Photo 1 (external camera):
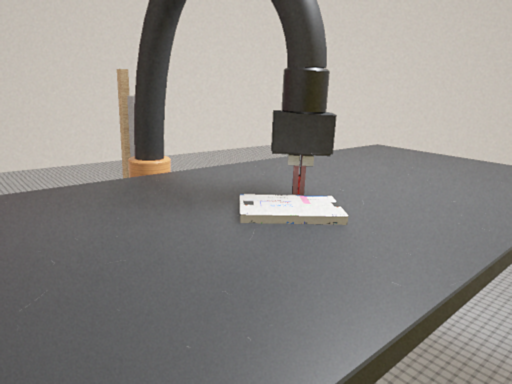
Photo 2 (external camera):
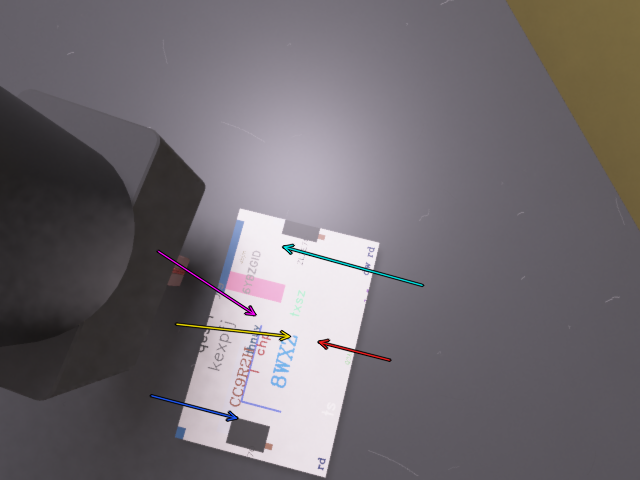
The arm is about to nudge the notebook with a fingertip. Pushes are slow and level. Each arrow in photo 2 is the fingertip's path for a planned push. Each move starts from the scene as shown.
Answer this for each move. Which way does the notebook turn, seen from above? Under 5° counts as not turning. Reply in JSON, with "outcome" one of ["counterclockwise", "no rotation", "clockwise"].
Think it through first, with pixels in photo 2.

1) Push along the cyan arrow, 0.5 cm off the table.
Center of mass: (281, 335)
Path: (422, 285) to (284, 247)
Looking along the push, its line passes 5.8 cm right of the center of mass.
Pushing on the right turns it counterclockwise.
Answer: {"outcome": "counterclockwise"}

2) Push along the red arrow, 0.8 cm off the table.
Center of mass: (281, 335)
Path: (389, 360) to (319, 342)
Looking along the push, its line passes 0.2 cm right of the center of mass.
That leaves almost no lever to turn it.
Answer: {"outcome": "no rotation"}
